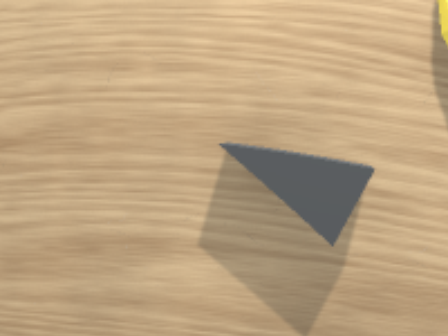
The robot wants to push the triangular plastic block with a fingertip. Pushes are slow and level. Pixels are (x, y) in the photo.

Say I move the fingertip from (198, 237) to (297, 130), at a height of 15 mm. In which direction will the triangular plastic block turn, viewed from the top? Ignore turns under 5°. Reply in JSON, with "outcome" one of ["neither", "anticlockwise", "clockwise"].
{"outcome": "clockwise"}
